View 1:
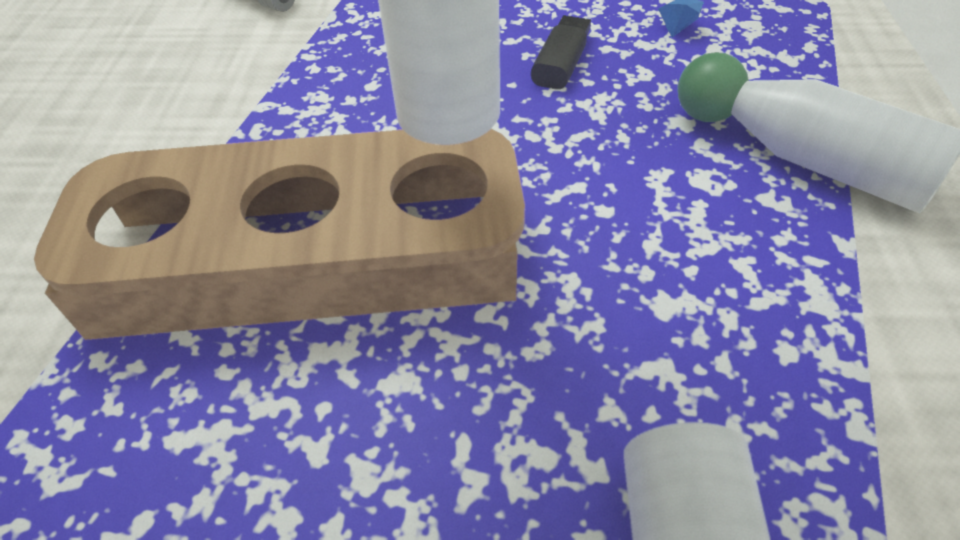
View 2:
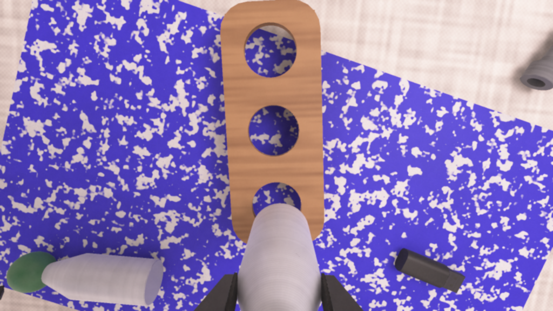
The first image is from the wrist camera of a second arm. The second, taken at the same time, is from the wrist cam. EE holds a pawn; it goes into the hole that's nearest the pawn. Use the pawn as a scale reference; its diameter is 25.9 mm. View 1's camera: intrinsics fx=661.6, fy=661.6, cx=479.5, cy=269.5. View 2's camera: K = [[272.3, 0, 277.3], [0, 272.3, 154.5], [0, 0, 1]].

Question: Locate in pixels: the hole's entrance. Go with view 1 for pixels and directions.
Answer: (438, 184)

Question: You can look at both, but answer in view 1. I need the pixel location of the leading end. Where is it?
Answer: (448, 112)

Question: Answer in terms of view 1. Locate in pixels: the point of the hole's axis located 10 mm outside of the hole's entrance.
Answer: (435, 156)

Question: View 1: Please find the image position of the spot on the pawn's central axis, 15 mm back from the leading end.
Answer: (444, 59)

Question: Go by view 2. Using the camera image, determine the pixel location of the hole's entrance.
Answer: (276, 206)

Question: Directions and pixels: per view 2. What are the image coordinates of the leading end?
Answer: (280, 230)

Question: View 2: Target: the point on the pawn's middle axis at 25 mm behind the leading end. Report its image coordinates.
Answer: (279, 257)

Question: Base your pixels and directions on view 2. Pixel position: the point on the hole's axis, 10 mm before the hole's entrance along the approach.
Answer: (276, 212)

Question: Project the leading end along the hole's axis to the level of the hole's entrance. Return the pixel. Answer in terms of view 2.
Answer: (280, 214)

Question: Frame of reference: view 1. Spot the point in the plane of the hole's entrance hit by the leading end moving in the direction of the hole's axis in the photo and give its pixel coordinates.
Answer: (453, 179)

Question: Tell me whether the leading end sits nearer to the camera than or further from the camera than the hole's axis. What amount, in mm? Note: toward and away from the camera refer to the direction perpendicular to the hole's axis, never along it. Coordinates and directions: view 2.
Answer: 4.2 mm further

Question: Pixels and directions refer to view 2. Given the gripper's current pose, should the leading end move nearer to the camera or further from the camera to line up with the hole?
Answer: Nearer

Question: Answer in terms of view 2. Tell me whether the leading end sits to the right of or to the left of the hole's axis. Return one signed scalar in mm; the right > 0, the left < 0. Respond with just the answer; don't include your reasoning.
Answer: 2.0

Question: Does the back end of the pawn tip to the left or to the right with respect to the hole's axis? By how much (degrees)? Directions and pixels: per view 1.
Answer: 0.1° left
